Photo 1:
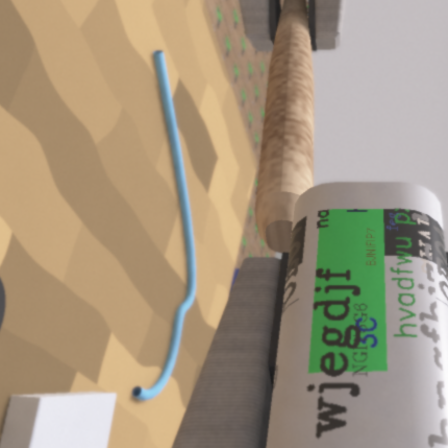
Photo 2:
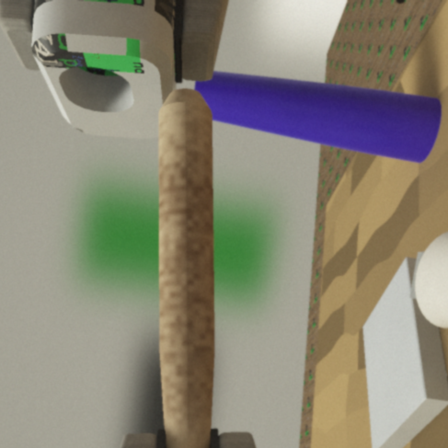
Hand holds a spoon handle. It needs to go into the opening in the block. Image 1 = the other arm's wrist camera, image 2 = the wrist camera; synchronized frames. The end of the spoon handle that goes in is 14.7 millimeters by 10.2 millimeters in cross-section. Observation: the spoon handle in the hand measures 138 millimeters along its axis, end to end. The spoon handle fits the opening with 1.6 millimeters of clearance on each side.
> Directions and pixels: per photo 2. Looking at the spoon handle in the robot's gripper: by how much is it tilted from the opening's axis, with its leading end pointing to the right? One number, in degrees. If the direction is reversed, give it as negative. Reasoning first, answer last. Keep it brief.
Leading end at (185, 99)
50 mm back along its center line: (187, 357)
If it were straight, that would be at (171, 357)
The difference has a component of 15.3 px to the right
At about 5.31 px/mm, that's 15.3 / 5.31 = 2.9 mm
Its rear end leans asin(2.9 / 50) = 3° that way, so its leading end points to the left
Final answer: -3
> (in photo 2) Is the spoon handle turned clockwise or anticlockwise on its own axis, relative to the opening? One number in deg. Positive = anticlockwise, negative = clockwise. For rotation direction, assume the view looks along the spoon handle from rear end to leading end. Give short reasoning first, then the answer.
Across its leading end, its midline runs from (169, 99) to (201, 99)
Matched to the opening, that would run from (169, 99) to (201, 99)
So it's rolled about 0°
Final answer: 0
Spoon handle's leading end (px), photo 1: (283, 237)
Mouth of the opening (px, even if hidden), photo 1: (379, 236)
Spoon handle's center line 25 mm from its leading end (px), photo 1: (288, 144)
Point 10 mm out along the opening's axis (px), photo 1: (378, 196)
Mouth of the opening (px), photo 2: (97, 91)
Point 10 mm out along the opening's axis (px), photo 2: (94, 141)
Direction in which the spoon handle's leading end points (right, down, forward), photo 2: [-0.01, -1.00, 0.07]
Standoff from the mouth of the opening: 0.3 mm
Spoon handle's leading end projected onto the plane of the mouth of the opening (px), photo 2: (185, 97)
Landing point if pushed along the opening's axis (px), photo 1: (283, 238)
